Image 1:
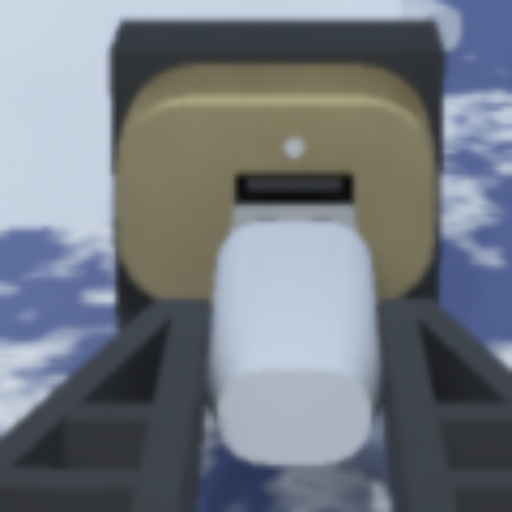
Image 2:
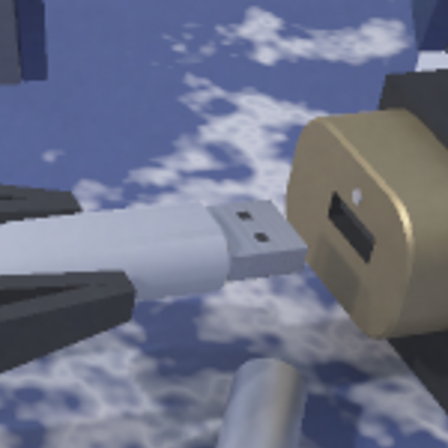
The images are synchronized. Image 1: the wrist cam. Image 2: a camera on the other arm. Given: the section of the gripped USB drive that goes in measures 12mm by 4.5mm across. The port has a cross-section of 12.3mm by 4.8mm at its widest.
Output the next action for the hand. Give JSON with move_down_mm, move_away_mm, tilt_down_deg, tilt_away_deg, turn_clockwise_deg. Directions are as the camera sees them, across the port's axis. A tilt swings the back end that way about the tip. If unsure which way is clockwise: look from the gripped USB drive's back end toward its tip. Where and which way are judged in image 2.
{"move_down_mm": 0.0, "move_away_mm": 0.0, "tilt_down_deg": 0, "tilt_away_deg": 0, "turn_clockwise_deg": 0}
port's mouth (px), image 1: (294, 195)
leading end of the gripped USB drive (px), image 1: (294, 226)
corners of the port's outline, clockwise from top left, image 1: (234, 173), (354, 173), (353, 217), (235, 217)
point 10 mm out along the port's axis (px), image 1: (294, 226)
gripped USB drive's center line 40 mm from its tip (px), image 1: (294, 388)
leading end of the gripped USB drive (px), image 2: (286, 235)
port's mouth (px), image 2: (350, 227)
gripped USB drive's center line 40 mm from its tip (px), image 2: (18, 268)
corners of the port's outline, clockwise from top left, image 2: (333, 189), (375, 238), (368, 266), (327, 216)
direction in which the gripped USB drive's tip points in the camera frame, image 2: [0.95, -0.10, 0.30]
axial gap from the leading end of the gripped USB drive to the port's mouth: 10.1 mm
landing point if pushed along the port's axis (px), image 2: (350, 227)
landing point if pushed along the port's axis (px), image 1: (294, 195)
